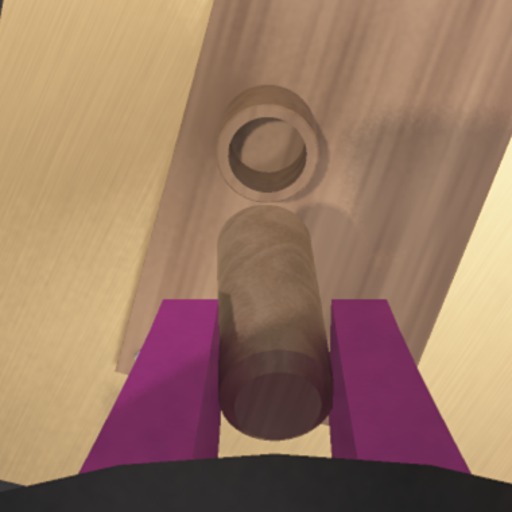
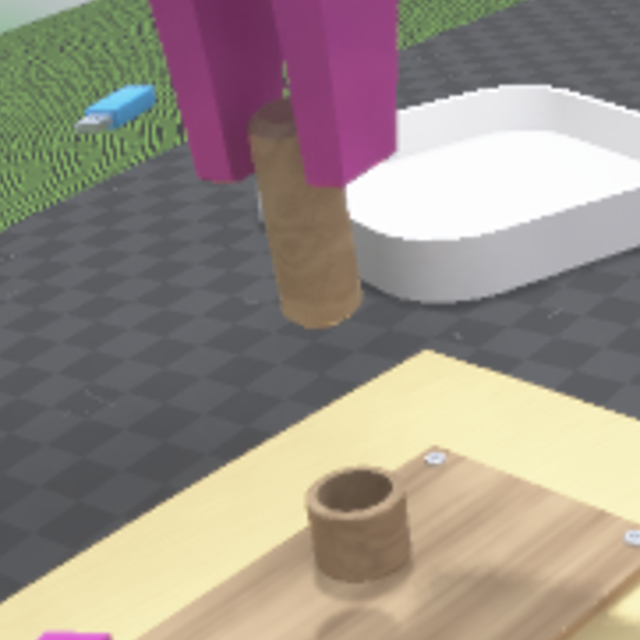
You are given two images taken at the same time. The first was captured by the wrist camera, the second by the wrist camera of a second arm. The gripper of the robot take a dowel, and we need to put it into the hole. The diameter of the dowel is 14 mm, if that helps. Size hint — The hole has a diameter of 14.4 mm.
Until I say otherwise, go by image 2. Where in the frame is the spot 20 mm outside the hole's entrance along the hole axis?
(340, 396)
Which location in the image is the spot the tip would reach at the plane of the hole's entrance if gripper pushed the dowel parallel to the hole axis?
(350, 493)
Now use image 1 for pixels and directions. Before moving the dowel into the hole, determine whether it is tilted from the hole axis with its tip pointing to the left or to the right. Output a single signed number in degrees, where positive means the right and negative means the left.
-3
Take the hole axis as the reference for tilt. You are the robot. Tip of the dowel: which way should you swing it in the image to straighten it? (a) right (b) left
a
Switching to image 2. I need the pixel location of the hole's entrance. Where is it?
(354, 490)
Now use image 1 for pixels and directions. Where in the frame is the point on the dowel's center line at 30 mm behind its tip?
(274, 361)
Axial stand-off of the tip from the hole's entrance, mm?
37.4 mm
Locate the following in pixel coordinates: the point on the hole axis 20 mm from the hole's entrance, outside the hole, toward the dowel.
(266, 193)
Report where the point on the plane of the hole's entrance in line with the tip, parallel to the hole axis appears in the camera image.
(265, 160)
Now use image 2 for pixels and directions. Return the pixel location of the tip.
(323, 311)
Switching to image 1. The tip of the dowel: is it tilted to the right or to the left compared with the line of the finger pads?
left
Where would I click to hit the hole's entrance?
(267, 155)
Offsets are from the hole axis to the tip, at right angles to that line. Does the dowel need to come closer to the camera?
Yes.
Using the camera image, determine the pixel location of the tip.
(263, 239)
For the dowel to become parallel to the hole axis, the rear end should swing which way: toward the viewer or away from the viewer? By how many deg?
toward, 8 degrees
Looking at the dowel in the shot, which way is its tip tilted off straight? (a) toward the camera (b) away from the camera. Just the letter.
a
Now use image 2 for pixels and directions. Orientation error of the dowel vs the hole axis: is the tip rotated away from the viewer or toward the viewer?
away
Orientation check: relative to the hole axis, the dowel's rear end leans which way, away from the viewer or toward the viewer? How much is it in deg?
toward, 8 degrees
